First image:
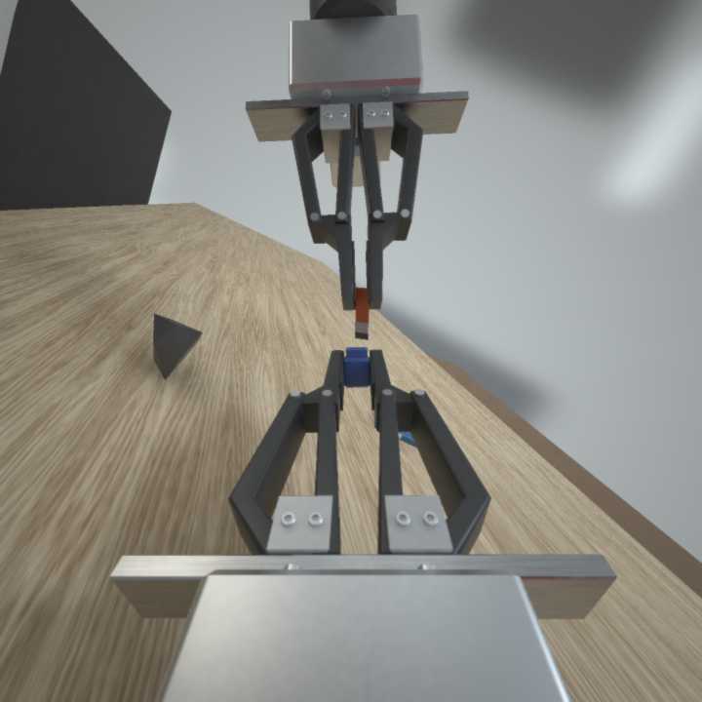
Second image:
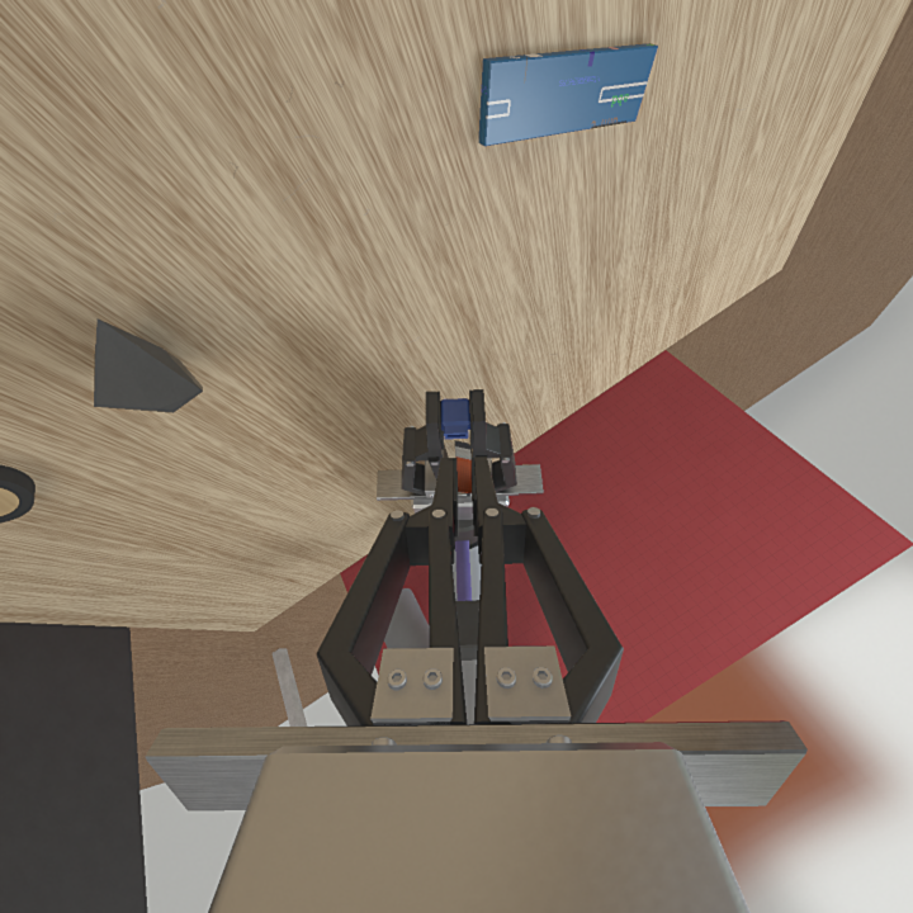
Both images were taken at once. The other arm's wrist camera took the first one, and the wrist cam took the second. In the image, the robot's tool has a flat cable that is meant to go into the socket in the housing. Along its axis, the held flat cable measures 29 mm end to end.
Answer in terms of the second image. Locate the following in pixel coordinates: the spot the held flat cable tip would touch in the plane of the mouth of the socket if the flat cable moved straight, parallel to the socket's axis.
(461, 434)
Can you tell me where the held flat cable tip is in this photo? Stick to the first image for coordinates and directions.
(361, 339)
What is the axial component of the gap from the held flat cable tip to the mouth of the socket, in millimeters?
5.1
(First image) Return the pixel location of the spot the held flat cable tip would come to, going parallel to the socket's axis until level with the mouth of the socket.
(361, 347)
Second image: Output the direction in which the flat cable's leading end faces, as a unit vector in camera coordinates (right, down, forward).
[-0.06, -0.82, 0.56]
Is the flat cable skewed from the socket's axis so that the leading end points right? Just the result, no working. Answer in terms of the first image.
no
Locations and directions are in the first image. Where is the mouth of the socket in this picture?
(356, 348)
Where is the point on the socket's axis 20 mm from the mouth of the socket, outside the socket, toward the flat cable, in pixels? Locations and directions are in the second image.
(457, 468)
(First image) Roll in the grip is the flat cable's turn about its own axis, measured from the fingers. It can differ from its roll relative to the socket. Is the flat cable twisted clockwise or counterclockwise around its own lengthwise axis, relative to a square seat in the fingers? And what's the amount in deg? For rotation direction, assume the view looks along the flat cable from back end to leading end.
Hard to tell from this view: somewhere between 34 degrees clockwise and 3 degrees clockwise. I'd look again from closer, or from another side.
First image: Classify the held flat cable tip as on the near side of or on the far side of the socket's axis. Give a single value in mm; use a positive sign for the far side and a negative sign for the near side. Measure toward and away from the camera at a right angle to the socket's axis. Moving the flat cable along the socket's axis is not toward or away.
1.5
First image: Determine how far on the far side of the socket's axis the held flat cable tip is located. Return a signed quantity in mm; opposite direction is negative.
1.5
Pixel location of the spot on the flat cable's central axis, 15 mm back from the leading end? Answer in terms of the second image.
(464, 466)
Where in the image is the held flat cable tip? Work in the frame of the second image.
(462, 442)
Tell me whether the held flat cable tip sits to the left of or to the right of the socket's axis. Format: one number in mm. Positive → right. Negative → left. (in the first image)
2.9
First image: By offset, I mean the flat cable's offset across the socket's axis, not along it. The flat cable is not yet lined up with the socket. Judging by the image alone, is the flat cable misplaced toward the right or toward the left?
Toward the right
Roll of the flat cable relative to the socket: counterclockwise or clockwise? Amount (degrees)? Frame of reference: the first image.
Unclear from this view: somewhere between 45 degrees clockwise and 15 degrees clockwise. I'd look again from closer, or from another side.
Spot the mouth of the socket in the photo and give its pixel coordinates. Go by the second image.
(456, 436)
